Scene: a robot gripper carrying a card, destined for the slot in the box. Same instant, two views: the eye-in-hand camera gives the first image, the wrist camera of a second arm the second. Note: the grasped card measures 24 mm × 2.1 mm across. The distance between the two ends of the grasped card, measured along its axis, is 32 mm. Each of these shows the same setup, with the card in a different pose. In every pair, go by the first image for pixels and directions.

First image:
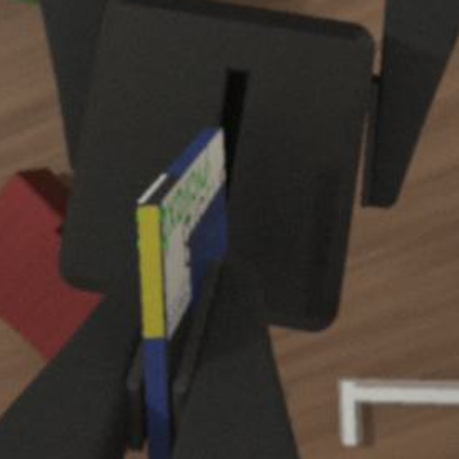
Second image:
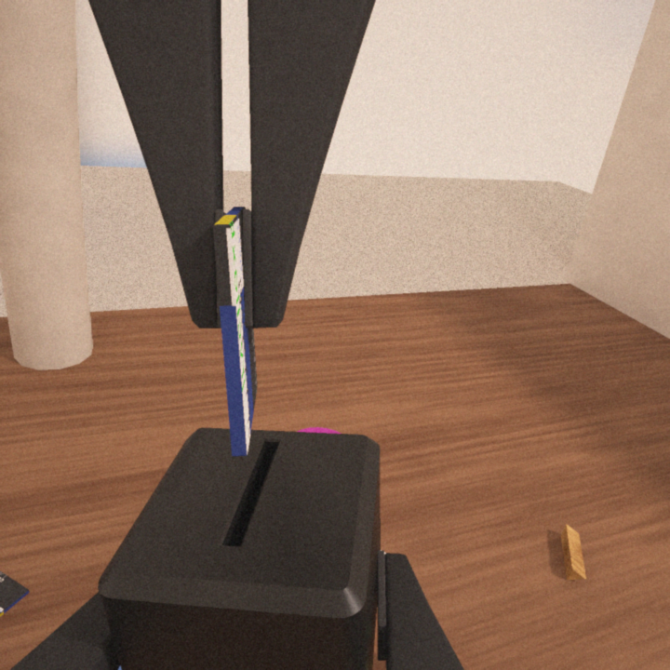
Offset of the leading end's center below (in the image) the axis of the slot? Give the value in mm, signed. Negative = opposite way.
+5.8

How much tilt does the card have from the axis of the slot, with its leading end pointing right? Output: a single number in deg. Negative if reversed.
+1
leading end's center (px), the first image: (218, 233)

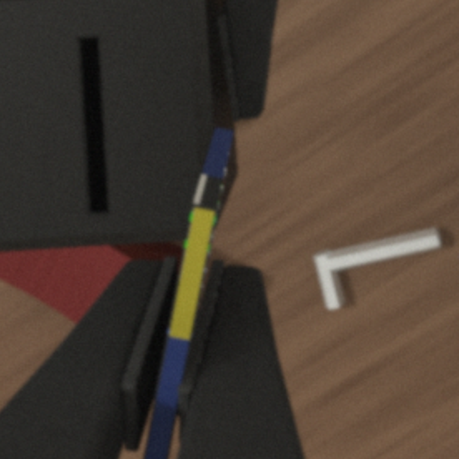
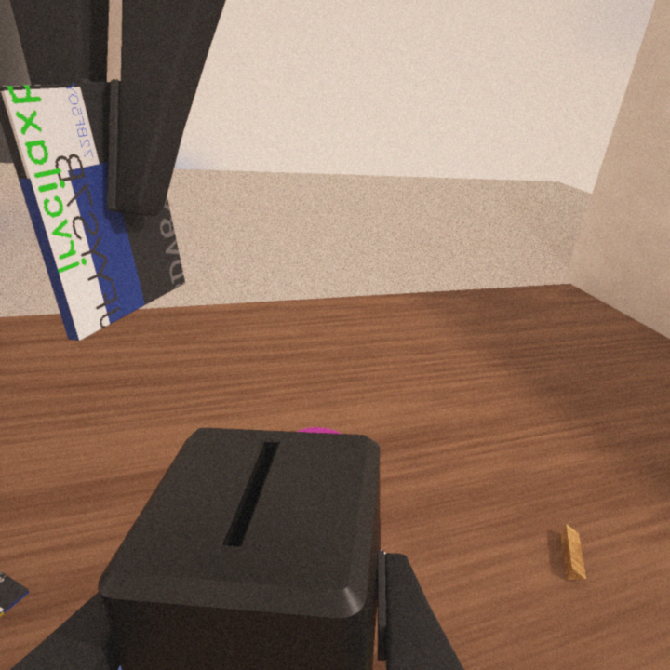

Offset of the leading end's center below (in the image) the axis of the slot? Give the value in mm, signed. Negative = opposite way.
+6.9

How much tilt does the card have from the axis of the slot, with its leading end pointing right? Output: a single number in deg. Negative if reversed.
-3
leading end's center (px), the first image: (204, 233)

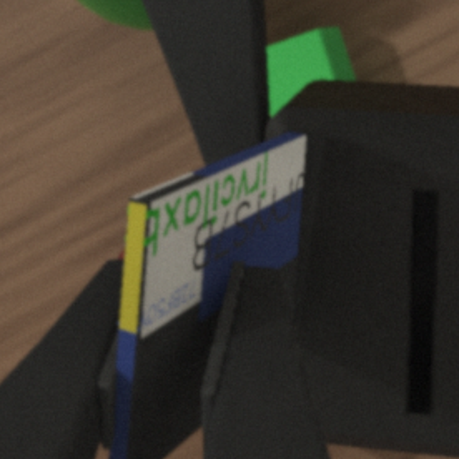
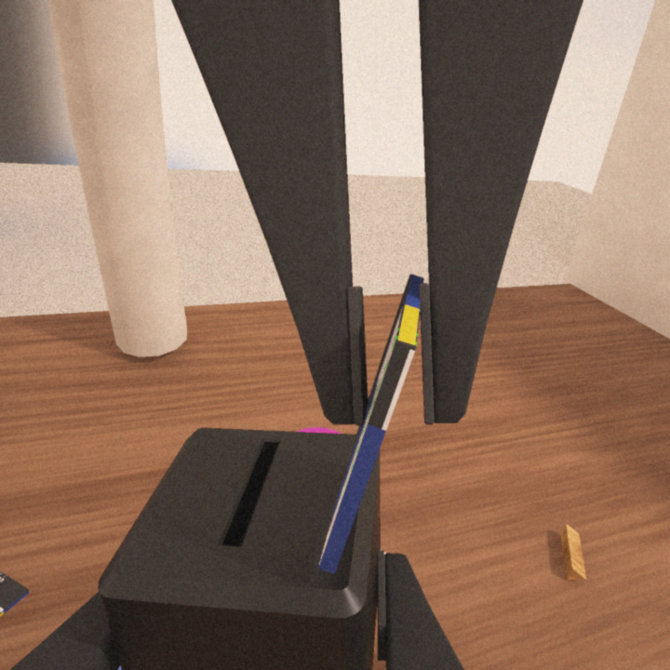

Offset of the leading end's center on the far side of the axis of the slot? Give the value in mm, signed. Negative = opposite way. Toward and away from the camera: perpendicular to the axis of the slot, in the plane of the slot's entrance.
-2.6

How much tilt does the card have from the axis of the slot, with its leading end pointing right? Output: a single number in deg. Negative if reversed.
+16
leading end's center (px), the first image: (290, 239)
